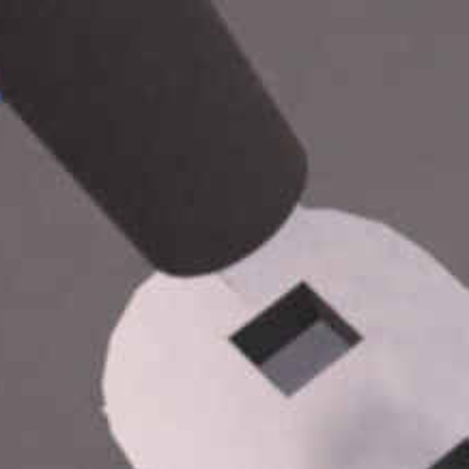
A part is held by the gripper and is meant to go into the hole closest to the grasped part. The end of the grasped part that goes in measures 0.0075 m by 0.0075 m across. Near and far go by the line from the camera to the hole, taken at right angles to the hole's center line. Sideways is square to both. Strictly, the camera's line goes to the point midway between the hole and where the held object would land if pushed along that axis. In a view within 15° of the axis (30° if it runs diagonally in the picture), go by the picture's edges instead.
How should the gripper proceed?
Tilt the part's back end 7 degrees right and 2 degrees to the far side, pivoting on its tip. Shift the part 0.6 mm left and 2.2 mm to the far side. Then slide it straight in.
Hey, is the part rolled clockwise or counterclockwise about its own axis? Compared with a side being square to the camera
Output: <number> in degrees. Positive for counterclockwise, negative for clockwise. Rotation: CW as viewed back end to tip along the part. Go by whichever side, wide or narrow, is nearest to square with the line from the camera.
9
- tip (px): [261, 250]
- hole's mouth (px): [295, 338]
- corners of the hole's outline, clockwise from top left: [226, 338], [303, 279], [365, 338], [287, 399]
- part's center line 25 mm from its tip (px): [109, 48]
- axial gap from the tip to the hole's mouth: 15.4 mm
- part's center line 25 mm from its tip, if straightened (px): [150, 17]
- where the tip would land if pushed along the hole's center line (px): [311, 356]
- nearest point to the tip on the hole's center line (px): [243, 231]
